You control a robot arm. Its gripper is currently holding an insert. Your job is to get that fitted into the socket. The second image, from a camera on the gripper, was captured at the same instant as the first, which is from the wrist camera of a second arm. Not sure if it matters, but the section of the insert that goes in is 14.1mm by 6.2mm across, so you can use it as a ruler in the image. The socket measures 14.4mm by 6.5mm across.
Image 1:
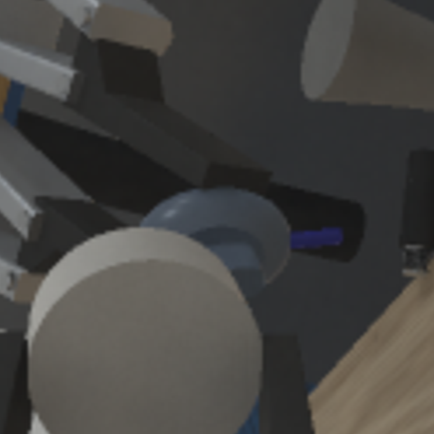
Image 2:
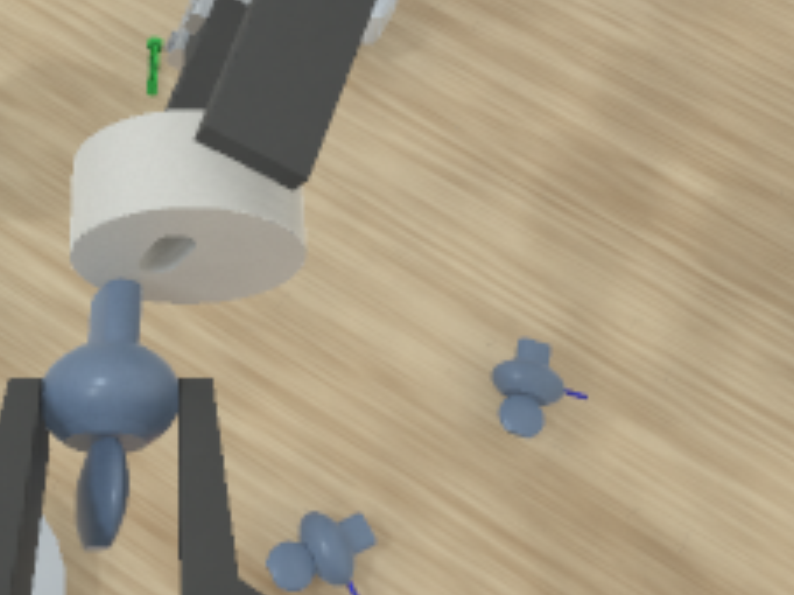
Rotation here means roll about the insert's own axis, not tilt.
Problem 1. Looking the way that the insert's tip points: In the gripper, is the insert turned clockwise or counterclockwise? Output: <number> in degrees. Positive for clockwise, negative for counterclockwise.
22

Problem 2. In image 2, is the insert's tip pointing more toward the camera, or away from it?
Away

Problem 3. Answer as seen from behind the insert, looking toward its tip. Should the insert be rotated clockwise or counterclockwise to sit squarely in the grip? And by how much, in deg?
Counterclockwise, 22°
